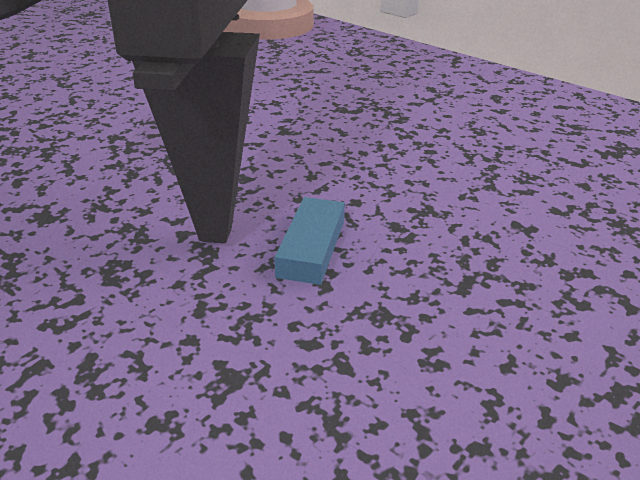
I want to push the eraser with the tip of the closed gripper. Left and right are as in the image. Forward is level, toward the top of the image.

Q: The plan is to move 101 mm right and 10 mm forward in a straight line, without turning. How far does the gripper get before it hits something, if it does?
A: About 28 mm
